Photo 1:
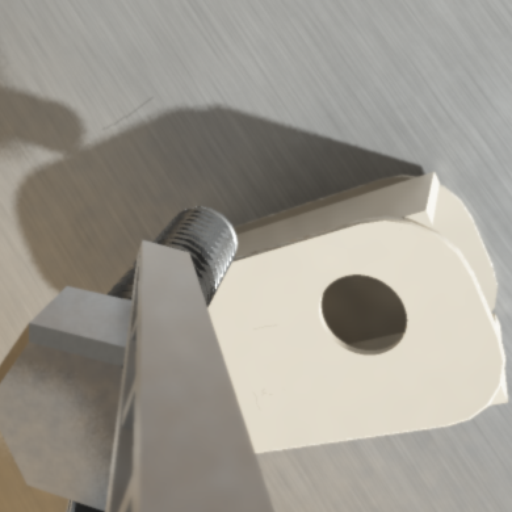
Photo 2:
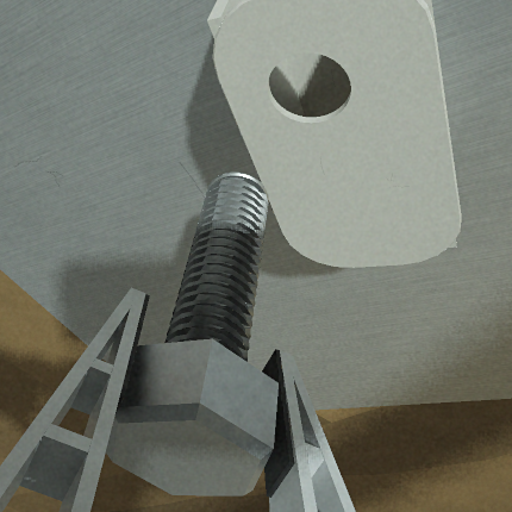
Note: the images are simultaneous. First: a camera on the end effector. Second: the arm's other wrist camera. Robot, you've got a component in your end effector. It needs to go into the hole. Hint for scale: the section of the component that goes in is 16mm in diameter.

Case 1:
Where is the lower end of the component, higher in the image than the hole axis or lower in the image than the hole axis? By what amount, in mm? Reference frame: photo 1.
higher, 11.1 mm
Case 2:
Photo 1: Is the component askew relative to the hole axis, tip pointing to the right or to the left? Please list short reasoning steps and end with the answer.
Tip at [203, 239]
50 mm back along its center line: [118, 361]
If it were straight, that would be at [85, 339]
The difference has a component of 32.7 px to the right
At about 5.95 px/mm, that's 32.7 / 5.95 = 5.5 mm
Its rear end leans asin(5.5 / 50) = 6° that way, so its tip points to the left
So: left
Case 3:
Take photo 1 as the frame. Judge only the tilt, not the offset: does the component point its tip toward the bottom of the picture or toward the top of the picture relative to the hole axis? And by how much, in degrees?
up, 3°
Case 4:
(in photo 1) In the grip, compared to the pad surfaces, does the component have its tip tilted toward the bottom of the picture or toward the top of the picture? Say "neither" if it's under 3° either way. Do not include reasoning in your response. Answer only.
neither
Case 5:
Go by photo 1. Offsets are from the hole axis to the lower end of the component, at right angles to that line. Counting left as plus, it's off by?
34.1 mm
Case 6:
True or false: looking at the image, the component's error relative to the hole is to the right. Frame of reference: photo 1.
False
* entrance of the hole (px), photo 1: [361, 315]
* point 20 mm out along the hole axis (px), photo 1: [345, 361]
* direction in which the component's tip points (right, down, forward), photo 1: [0.33, -0.22, 0.92]
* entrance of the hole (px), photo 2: [308, 89]
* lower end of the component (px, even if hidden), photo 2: [237, 195]
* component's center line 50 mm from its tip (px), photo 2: [201, 370]
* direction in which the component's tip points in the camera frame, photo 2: [0.16, -0.58, 0.80]
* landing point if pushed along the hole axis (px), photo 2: [238, 193]
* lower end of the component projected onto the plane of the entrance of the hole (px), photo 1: [204, 238]
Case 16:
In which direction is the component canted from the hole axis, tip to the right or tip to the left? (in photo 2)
left
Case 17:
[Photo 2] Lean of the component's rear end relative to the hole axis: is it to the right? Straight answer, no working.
yes
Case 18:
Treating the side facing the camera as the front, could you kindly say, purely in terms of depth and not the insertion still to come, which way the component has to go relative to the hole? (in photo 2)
Toward the front
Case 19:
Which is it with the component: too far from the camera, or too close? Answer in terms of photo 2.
Too far from the camera, 34.4 mm.
